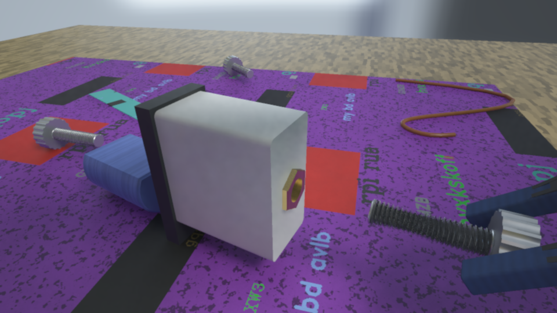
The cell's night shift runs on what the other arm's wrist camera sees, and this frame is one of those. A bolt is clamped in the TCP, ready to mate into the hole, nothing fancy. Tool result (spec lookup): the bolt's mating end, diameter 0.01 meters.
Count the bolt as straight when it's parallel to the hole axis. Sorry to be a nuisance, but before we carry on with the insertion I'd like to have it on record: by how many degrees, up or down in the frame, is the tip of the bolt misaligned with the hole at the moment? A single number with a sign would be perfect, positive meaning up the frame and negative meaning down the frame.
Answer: -2°
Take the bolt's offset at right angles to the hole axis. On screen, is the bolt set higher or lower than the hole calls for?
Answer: higher
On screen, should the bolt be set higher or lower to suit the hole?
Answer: lower
